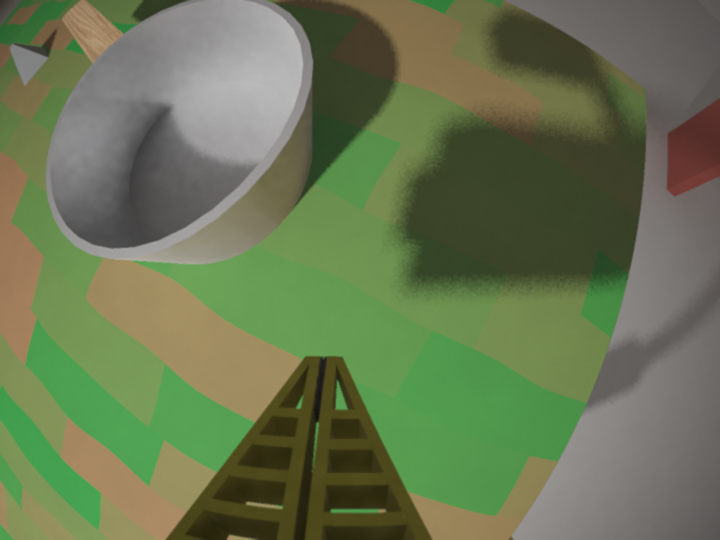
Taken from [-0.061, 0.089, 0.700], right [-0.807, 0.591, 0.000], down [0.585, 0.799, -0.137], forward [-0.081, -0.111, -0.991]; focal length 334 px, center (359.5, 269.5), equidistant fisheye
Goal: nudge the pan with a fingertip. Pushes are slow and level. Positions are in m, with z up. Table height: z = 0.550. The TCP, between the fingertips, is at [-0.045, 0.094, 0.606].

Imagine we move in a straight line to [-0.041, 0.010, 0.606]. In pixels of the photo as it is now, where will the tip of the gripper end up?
[178, 161]

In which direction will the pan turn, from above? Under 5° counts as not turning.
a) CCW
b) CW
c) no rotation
c

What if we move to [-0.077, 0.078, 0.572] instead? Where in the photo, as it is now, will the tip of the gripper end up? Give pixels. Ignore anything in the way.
[376, 269]

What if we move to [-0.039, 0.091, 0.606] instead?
[301, 367]

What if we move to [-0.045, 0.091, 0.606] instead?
[319, 356]

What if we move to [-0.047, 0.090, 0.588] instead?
[328, 344]

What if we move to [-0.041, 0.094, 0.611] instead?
[309, 374]

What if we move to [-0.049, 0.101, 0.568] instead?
[351, 359]
